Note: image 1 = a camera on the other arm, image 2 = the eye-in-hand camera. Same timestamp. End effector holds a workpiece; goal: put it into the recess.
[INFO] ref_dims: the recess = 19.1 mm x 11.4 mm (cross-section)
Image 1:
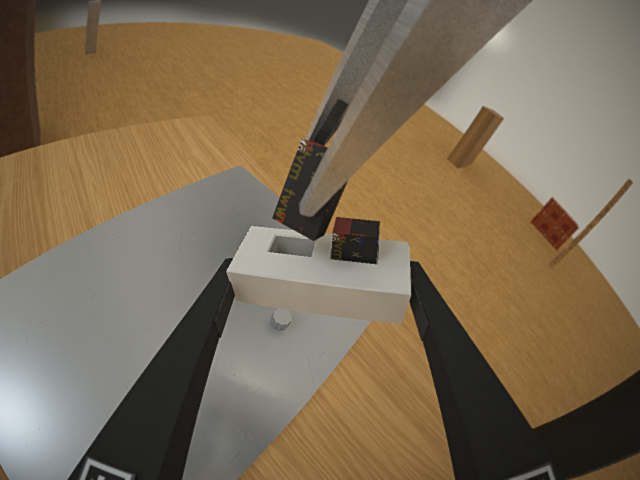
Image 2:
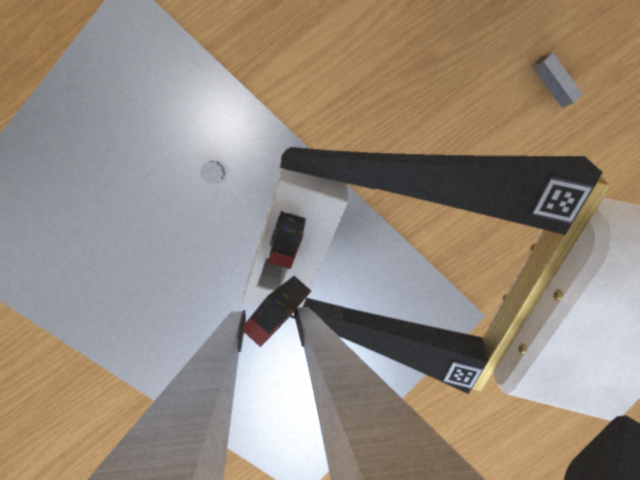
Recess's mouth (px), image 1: x=292, y=244
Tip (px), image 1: x=298, y=227
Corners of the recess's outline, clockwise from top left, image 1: x=275, y=234, x=316, y=238, x=311, y=256, x=268, y=250
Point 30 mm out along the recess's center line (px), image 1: x=287, y=185
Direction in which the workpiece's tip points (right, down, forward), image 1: [-0.37, 0.86, 0.35]
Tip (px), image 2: x=291, y=297
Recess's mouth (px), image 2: x=272, y=275
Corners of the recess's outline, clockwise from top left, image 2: x=266, y=258, x=288, y=264, x=278, y=292, x=256, y=286
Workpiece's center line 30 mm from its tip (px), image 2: x=265, y=320
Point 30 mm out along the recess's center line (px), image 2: x=264, y=321
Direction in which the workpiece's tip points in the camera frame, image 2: [0.26, -0.16, 0.95]
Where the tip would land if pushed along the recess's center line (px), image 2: x=294, y=271
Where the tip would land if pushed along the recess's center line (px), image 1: x=301, y=261
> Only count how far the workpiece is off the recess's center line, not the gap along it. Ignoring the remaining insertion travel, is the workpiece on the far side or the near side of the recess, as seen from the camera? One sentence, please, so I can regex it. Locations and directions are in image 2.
It is on the near side.
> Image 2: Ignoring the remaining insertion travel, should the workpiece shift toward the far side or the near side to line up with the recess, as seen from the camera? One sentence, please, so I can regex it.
It should shift toward the far side.
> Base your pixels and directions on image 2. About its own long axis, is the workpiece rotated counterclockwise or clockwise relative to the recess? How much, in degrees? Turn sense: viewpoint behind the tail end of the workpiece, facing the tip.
Clockwise, 17°
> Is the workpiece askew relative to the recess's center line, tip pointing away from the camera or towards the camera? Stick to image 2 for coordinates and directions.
Away
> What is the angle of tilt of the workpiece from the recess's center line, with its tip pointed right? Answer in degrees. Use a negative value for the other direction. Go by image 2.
18
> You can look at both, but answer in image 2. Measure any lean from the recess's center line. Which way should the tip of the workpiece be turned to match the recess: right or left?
Left
